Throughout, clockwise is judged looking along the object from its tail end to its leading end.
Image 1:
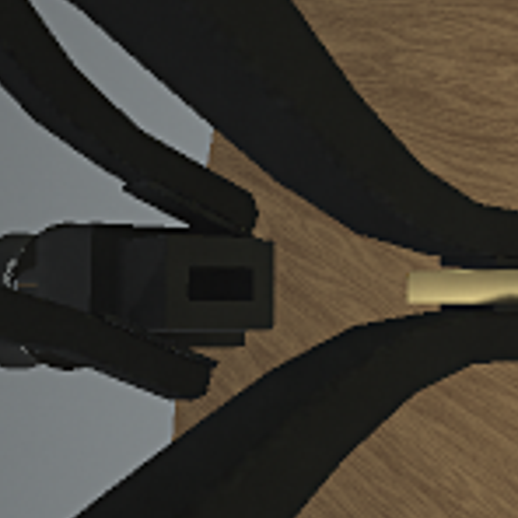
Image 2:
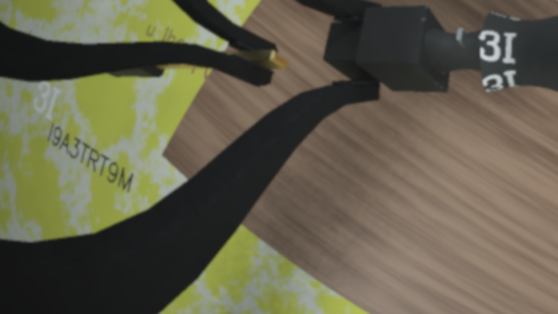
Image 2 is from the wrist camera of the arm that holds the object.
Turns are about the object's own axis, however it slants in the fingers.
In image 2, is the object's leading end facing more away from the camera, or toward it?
away
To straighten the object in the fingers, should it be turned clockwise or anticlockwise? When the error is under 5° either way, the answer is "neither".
anticlockwise
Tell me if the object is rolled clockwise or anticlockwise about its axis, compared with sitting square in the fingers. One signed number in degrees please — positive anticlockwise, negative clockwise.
-20
